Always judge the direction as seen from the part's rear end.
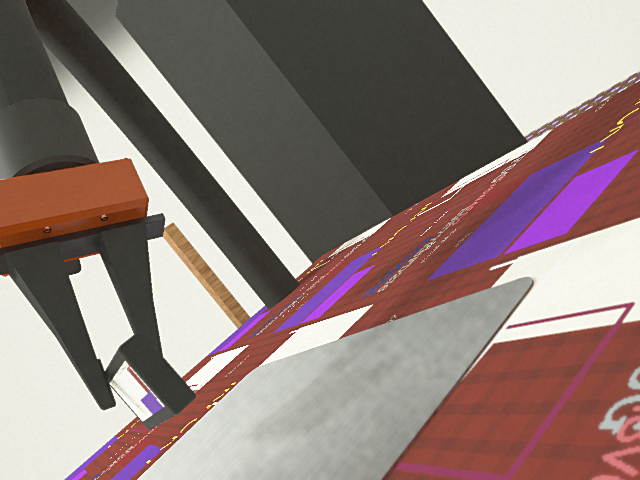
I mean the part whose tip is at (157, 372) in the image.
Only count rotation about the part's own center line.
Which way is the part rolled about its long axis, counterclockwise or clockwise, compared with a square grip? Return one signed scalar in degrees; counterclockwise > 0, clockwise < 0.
-22
